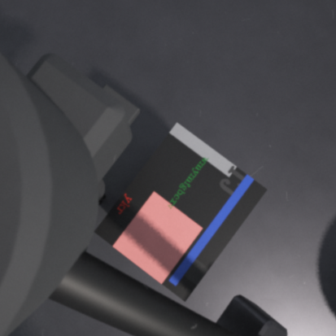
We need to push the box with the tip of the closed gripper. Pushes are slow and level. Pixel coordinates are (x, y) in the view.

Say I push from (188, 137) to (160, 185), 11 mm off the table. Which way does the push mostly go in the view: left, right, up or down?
down

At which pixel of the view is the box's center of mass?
(174, 208)

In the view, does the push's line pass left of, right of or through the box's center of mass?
Left of it

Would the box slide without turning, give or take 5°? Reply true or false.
false
